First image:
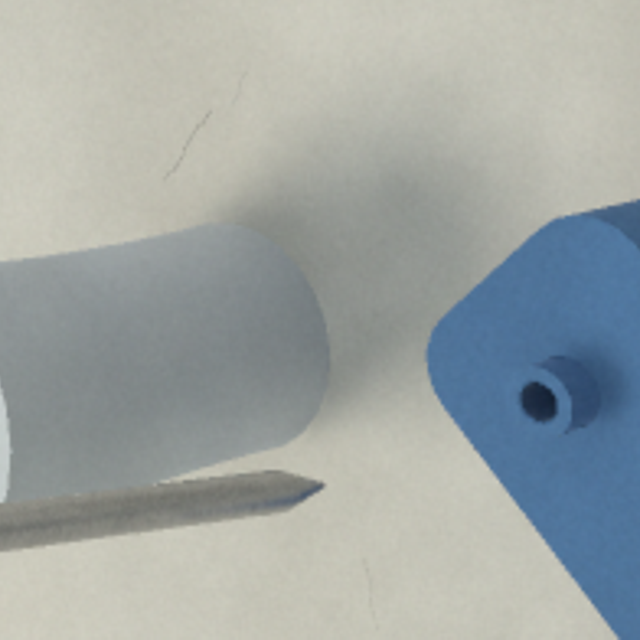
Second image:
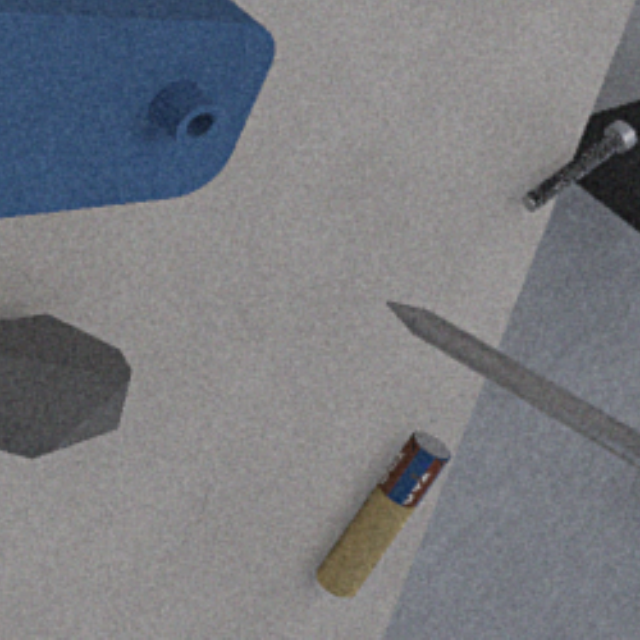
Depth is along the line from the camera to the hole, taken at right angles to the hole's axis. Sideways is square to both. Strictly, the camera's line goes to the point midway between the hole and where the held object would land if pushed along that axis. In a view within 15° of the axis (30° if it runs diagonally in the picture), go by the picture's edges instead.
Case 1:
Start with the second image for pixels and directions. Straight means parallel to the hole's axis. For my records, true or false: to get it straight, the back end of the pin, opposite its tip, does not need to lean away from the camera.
True
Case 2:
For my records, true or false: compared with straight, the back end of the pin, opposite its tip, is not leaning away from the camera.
False
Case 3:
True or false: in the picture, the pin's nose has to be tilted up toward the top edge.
True
